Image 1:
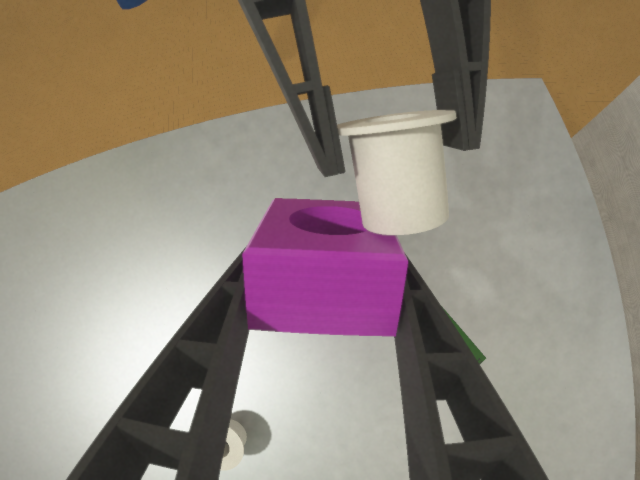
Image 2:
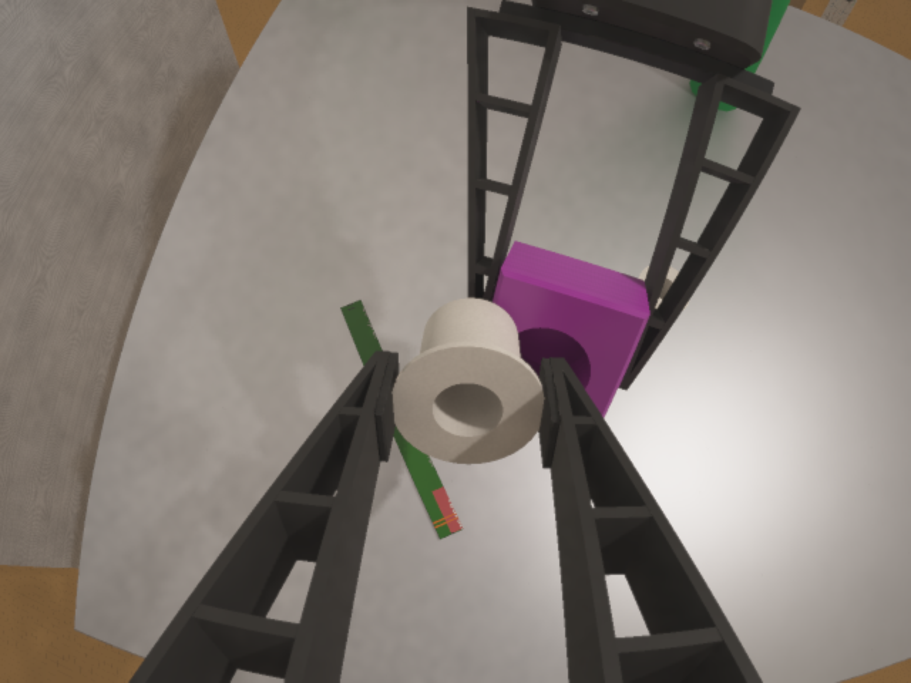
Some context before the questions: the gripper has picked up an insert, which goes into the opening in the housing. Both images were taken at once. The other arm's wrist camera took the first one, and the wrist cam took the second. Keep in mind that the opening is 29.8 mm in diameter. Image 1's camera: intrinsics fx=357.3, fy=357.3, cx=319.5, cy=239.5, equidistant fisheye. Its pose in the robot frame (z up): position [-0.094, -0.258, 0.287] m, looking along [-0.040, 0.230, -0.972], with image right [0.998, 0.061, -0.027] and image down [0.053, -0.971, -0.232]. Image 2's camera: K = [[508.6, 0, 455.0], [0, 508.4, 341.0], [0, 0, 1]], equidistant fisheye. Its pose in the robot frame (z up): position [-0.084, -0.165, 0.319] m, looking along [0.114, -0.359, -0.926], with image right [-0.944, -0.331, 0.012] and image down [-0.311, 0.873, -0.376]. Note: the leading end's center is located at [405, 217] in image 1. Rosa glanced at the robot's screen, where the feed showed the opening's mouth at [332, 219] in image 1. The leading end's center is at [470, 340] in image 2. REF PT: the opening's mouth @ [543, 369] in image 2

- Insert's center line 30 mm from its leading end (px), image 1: [393, 127]
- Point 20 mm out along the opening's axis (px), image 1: [335, 161]
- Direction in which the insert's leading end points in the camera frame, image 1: [0.19, 0.91, 0.37]
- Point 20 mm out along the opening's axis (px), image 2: [535, 407]
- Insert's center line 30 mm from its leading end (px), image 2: [468, 403]
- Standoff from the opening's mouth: 0.3 cm
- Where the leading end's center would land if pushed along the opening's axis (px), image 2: [473, 335]
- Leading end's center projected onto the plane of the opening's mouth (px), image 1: [404, 227]
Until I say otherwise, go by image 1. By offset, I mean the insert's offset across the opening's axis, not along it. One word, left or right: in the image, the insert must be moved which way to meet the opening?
left
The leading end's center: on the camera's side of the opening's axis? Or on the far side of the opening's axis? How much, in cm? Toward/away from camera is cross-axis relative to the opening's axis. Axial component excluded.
Camera's side, 0.2 cm
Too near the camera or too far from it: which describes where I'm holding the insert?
Too near the camera.
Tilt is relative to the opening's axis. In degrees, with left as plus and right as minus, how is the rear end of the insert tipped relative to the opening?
+13°
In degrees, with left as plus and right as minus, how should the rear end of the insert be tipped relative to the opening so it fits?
-13°
